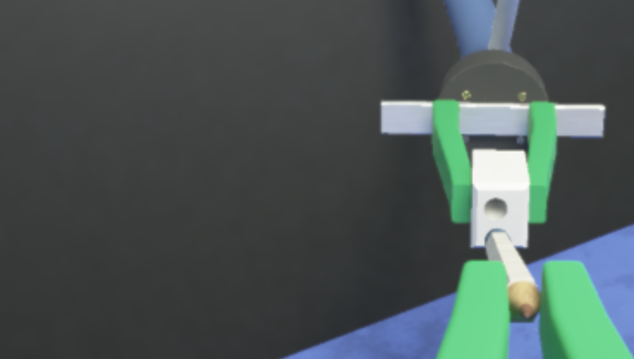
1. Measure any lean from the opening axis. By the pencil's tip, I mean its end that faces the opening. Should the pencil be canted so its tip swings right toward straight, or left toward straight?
Right

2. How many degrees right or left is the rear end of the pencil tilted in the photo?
2° right.

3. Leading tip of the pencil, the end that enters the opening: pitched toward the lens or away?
Away
